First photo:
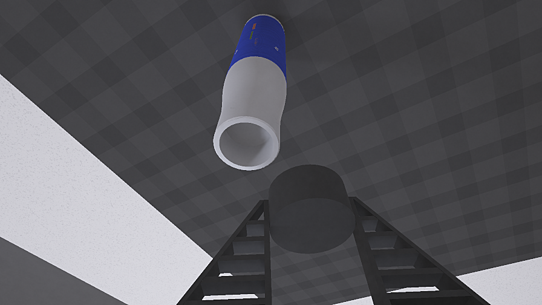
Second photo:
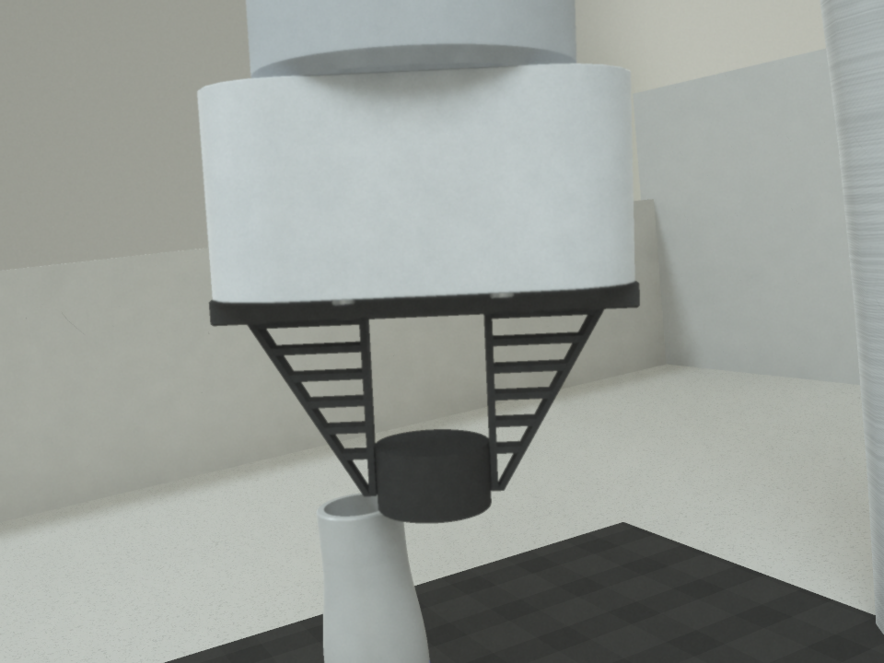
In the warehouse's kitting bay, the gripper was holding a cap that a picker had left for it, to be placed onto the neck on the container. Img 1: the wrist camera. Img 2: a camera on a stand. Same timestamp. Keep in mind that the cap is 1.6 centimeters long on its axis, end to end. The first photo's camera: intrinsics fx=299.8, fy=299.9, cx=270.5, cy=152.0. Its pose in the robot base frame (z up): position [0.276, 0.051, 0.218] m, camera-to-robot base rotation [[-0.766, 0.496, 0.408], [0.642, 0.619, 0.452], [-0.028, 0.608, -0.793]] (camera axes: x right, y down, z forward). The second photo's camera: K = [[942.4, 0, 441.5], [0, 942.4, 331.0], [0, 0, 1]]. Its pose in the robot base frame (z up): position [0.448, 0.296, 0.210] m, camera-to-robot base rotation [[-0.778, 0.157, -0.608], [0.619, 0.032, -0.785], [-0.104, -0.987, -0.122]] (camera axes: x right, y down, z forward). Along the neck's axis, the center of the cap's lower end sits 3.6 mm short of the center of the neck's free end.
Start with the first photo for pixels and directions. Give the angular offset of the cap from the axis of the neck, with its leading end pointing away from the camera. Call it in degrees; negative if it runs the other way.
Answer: 0.3

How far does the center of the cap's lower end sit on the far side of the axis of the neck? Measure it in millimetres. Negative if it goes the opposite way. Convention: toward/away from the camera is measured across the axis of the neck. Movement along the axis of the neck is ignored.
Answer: 18.2

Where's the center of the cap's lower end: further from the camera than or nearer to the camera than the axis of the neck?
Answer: Further

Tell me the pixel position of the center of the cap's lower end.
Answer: (306, 193)

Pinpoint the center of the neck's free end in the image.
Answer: (246, 145)

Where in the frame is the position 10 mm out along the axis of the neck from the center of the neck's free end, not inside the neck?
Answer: (243, 164)

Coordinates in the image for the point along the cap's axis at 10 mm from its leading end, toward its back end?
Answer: (310, 214)

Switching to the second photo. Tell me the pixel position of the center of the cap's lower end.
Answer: (434, 505)

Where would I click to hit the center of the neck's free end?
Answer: (358, 504)

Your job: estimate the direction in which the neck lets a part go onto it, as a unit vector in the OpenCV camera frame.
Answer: [0.10, 0.99, 0.12]

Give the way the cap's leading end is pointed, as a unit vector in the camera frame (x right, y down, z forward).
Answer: [0.04, 0.99, 0.12]

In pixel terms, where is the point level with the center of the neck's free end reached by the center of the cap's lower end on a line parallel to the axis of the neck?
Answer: (436, 519)

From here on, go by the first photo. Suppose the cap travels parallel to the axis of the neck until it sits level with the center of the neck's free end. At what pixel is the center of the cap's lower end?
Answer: (305, 186)
